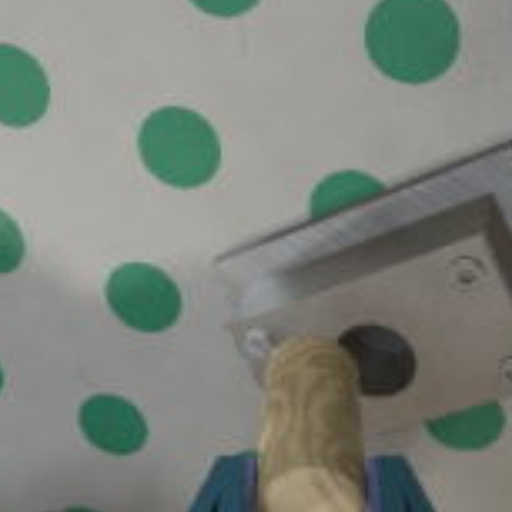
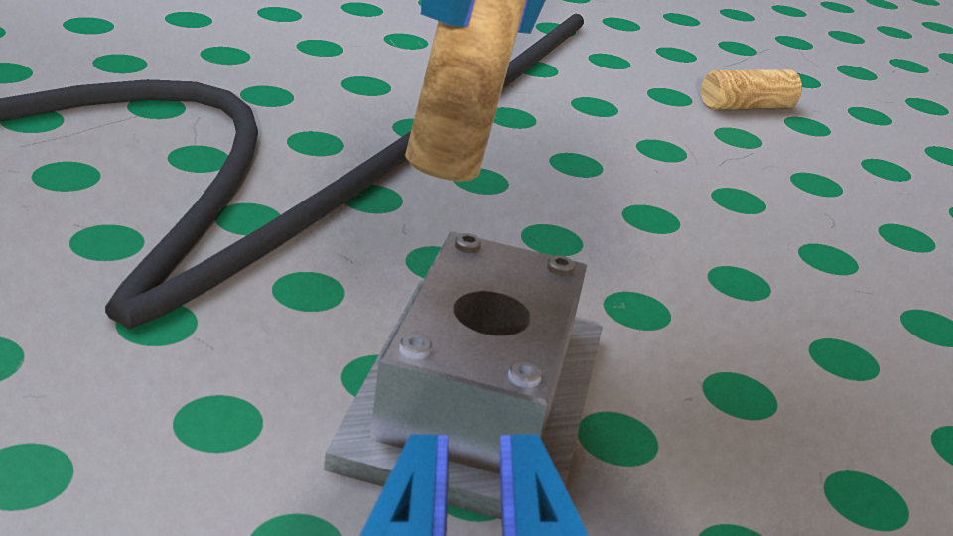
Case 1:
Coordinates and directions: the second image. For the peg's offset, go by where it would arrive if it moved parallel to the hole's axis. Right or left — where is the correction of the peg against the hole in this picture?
Right
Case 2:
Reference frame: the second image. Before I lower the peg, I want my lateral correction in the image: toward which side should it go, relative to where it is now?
The right.
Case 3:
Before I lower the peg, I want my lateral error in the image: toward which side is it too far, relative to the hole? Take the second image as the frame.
The left.
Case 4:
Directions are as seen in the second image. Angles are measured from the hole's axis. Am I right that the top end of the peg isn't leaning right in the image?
No
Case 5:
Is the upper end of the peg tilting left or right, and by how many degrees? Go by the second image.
Right, 5.9 degrees
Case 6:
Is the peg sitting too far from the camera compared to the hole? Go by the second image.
Yes
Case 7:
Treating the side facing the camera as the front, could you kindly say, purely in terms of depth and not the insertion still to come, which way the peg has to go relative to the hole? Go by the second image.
Toward the front
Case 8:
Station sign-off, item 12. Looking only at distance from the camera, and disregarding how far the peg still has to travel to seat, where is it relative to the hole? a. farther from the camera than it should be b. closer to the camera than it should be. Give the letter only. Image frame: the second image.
a
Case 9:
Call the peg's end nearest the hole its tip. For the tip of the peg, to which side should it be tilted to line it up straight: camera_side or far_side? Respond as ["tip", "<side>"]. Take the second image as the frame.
["tip", "far_side"]
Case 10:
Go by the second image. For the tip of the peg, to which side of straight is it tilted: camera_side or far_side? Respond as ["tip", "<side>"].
["tip", "camera_side"]
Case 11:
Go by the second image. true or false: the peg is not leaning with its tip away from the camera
true
